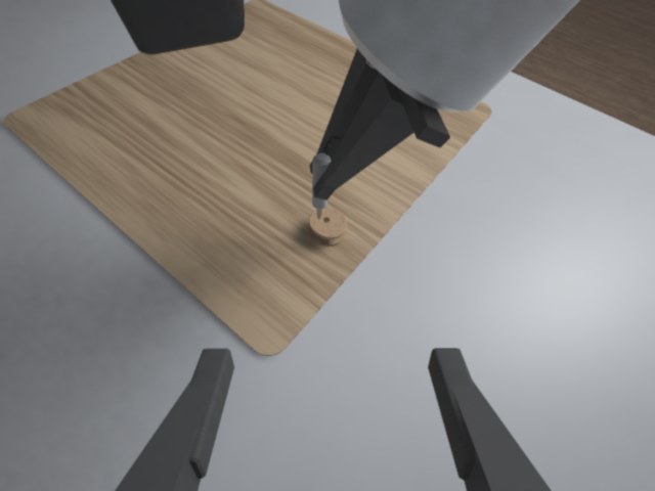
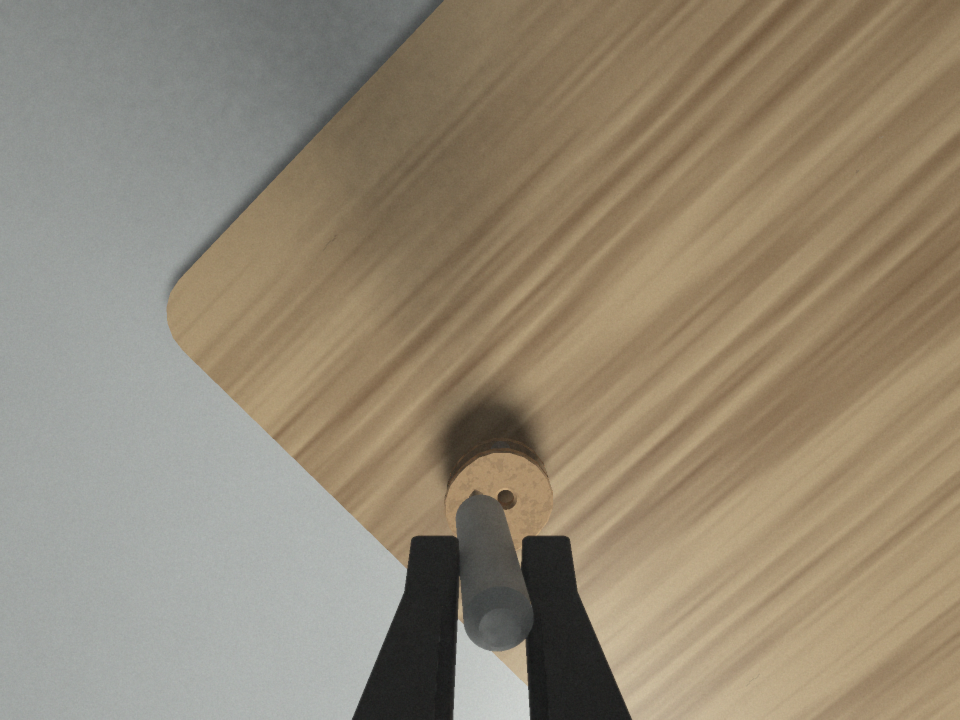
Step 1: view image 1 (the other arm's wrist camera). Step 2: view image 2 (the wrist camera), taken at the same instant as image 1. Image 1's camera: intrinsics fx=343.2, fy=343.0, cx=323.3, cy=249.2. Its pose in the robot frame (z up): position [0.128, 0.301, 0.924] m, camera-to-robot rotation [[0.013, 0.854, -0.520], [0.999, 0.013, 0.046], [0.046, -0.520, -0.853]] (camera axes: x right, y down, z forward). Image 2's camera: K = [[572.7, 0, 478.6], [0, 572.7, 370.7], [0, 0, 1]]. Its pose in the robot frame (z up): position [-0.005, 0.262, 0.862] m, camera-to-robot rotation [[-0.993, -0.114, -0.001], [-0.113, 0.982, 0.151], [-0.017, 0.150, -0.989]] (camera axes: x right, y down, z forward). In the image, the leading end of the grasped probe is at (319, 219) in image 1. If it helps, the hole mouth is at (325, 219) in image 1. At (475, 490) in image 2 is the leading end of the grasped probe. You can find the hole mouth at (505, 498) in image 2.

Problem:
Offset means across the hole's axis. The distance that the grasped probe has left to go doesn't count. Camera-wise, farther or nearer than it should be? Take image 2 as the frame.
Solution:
Nearer
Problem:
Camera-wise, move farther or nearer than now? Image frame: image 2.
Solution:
Farther
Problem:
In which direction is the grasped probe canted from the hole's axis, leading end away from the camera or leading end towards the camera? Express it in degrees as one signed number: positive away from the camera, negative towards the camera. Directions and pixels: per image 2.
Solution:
0
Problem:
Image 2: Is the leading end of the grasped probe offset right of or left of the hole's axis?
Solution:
Left
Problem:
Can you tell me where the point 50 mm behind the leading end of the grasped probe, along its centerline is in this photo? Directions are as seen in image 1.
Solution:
(321, 159)
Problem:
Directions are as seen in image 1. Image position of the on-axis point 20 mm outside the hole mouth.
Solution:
(327, 201)
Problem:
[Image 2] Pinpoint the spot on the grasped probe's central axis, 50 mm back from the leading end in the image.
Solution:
(498, 620)
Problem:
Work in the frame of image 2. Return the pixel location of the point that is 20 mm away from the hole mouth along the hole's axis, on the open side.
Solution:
(508, 534)
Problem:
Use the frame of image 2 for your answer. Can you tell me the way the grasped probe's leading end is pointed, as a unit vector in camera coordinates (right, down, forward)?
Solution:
[-0.07, -0.15, 0.99]
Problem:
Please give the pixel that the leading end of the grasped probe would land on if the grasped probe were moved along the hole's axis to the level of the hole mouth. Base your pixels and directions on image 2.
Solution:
(476, 474)
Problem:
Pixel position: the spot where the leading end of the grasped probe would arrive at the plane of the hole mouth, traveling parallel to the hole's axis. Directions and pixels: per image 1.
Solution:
(318, 228)
